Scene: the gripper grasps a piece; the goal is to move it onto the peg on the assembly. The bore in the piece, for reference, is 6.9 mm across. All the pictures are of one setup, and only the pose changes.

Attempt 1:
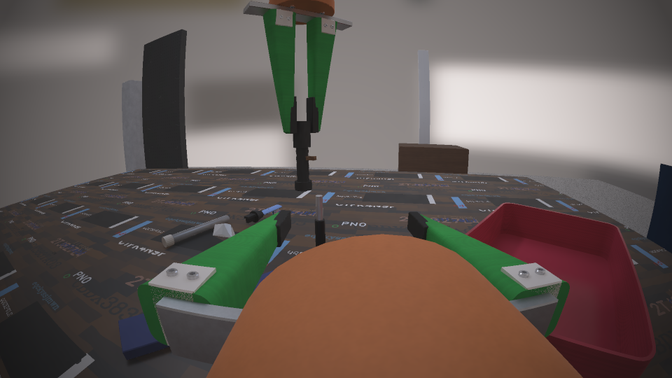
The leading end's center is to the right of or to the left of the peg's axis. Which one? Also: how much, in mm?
left, 15 mm
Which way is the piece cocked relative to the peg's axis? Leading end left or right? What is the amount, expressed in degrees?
0 degrees
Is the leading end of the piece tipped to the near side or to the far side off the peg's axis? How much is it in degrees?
0 degrees

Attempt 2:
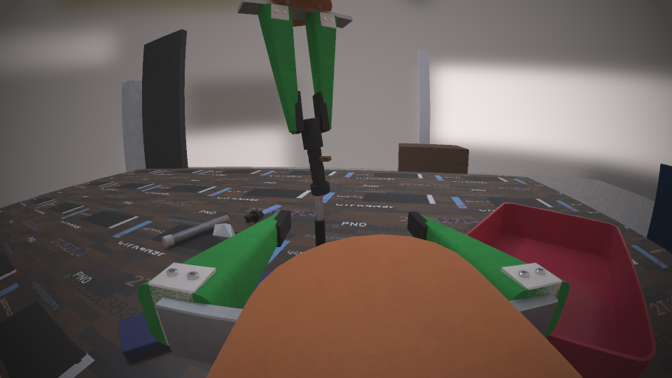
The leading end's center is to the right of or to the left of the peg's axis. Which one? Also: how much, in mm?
right, 2 mm
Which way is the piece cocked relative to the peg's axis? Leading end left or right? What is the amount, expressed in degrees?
right, 8 degrees
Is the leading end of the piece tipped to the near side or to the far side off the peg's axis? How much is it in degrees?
far side, 5 degrees

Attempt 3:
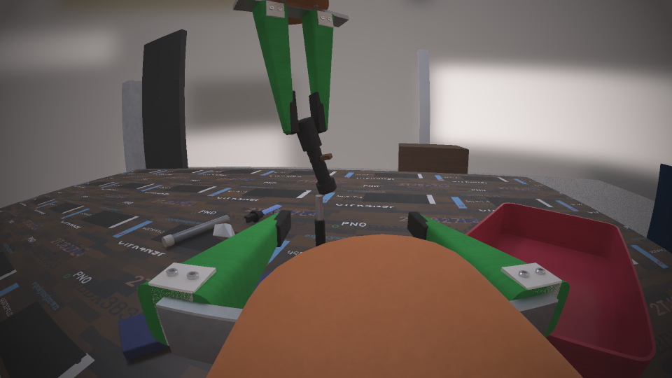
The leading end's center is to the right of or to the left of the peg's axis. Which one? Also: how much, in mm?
right, 8 mm
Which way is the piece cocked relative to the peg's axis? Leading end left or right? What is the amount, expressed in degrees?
right, 18 degrees
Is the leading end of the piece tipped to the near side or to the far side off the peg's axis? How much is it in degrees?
far side, 11 degrees

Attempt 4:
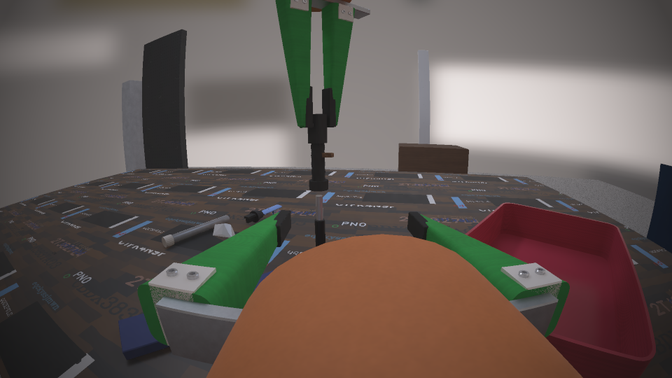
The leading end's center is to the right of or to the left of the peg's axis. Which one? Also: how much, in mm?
0 mm
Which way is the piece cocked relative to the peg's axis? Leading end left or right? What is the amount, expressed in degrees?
0 degrees
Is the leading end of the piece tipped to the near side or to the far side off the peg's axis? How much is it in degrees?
0 degrees

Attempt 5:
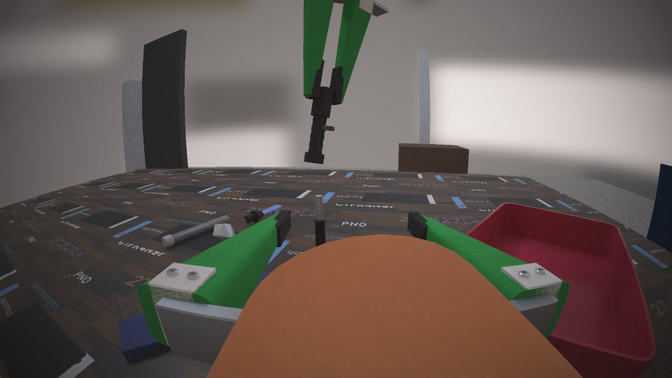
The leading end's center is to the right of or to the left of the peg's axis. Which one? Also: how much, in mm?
left, 4 mm
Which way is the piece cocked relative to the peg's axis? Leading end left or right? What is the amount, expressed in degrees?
left, 9 degrees
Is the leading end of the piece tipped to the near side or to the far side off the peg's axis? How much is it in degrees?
near side, 6 degrees

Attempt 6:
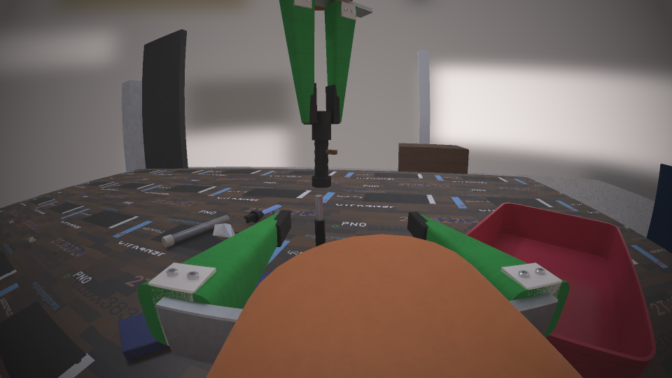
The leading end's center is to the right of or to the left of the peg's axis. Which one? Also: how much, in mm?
right, 3 mm
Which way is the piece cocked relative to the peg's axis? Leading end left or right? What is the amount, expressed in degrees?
left, 1 degree
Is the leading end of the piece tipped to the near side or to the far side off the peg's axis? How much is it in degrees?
far side, 2 degrees

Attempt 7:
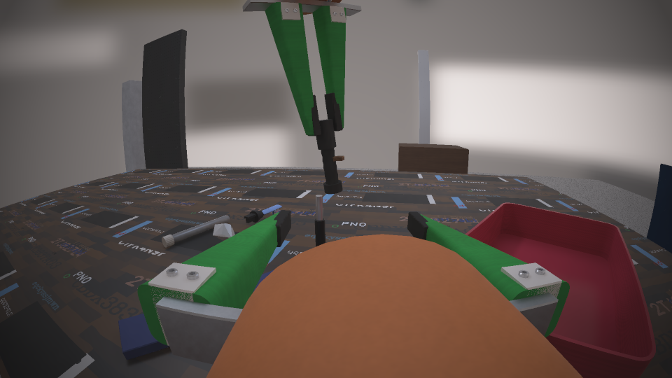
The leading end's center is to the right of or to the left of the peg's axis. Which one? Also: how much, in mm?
right, 14 mm
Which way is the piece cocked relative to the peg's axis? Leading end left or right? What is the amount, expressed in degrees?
right, 7 degrees
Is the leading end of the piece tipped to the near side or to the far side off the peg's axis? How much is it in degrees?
far side, 5 degrees

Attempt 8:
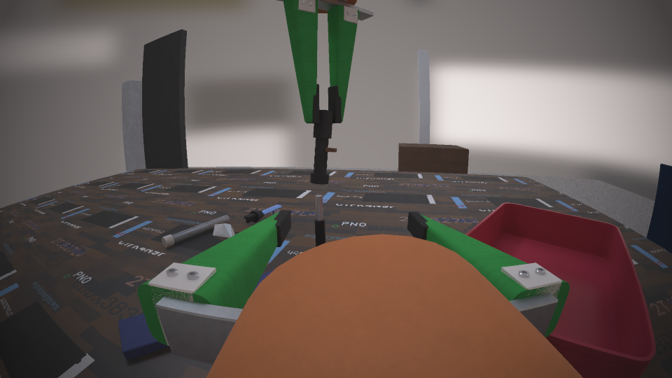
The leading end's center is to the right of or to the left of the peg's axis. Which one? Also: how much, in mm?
right, 1 mm
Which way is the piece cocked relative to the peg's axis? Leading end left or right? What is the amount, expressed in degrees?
left, 5 degrees
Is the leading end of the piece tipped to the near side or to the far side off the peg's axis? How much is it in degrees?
near side, 3 degrees
